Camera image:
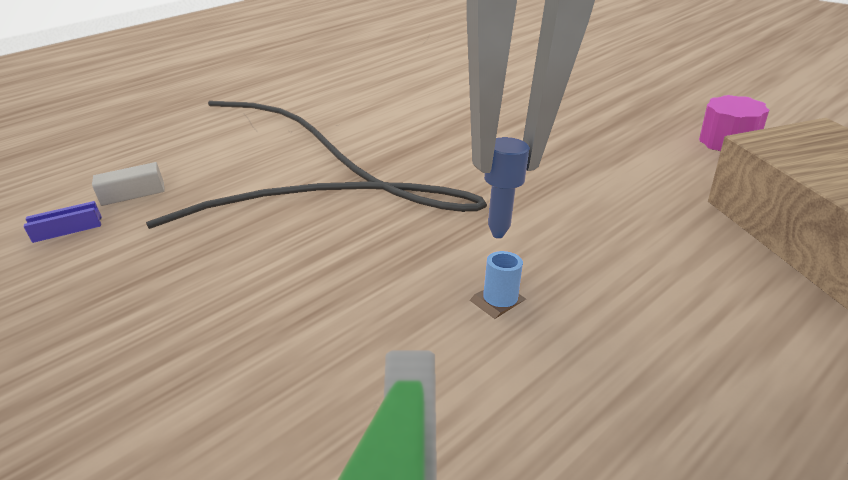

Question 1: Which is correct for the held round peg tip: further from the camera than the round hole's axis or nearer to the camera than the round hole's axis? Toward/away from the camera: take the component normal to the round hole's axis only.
Further

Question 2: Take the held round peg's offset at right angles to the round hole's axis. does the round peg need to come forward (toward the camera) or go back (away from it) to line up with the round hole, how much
forward, 4 mm

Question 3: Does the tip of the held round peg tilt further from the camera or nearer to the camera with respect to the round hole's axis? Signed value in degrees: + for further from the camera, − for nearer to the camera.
1.4

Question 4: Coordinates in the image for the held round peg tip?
(497, 235)

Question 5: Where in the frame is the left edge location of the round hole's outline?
(491, 259)

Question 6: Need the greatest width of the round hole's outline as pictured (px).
26

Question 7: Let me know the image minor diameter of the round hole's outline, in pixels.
14

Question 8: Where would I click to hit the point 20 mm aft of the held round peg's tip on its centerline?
(503, 190)

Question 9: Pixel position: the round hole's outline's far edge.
(505, 253)

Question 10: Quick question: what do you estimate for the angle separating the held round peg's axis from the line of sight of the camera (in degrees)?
58.2

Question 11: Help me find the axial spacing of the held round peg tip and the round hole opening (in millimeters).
8

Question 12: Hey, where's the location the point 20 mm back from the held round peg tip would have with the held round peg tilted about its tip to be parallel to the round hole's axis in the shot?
(502, 190)

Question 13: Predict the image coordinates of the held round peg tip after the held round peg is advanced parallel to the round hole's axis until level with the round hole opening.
(495, 253)

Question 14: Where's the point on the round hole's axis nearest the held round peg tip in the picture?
(507, 242)
